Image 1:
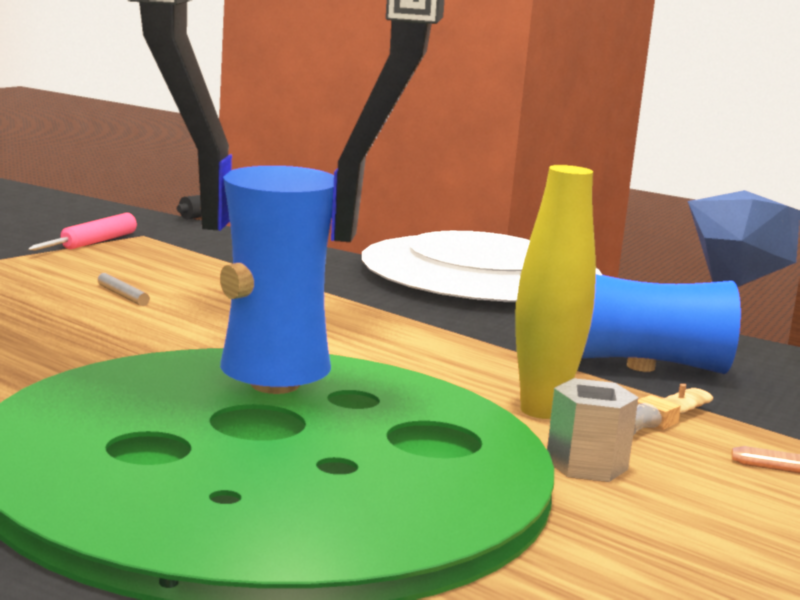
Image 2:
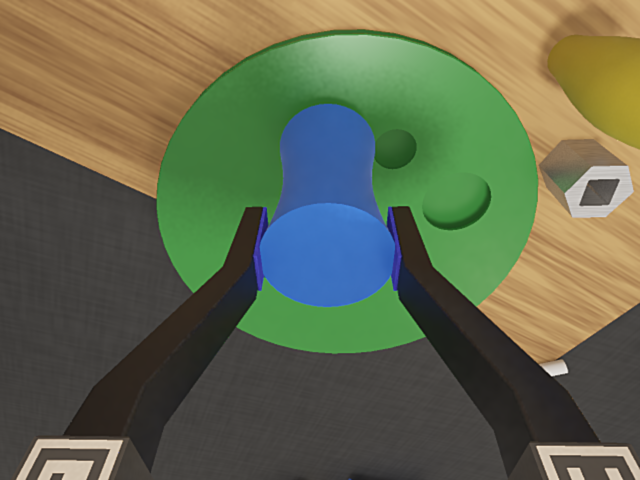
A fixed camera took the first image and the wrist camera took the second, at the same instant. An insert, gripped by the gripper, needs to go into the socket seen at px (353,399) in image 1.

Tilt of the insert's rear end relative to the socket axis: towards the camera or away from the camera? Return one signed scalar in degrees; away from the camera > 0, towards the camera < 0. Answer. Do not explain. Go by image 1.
-2
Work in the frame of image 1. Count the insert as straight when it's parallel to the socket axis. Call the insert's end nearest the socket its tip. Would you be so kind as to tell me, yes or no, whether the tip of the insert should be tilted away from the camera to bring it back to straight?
No
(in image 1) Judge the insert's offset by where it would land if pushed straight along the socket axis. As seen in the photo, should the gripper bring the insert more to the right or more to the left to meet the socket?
It should bring it more to the right.
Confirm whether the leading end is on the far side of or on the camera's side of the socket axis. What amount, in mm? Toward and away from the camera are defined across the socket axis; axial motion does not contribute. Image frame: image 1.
Far side, 8.8 mm
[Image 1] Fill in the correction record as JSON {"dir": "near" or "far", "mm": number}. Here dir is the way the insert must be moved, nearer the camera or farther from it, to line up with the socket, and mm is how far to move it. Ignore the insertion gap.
{"dir": "near", "mm": 8.8}
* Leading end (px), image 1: (275, 384)
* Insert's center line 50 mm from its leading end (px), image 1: (279, 253)
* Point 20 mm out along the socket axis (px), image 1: (357, 346)
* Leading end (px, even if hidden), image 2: (327, 142)
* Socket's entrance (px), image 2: (394, 149)
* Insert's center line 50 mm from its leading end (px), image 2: (327, 207)
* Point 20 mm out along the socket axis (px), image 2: (402, 171)
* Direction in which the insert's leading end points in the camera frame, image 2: [0.02, -0.62, 0.79]
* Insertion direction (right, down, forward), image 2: [0.00, -0.59, 0.81]
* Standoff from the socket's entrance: 0.5 mm
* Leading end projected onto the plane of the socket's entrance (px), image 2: (327, 142)
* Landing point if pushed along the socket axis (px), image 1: (275, 385)
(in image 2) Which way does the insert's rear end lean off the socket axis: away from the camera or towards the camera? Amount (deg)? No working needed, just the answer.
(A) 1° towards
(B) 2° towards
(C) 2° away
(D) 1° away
C
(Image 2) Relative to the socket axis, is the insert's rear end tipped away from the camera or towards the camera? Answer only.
Away
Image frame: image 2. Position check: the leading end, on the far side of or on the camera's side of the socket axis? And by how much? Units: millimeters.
Camera's side, 10.5 mm
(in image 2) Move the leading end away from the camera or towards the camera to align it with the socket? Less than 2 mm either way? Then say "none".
Away
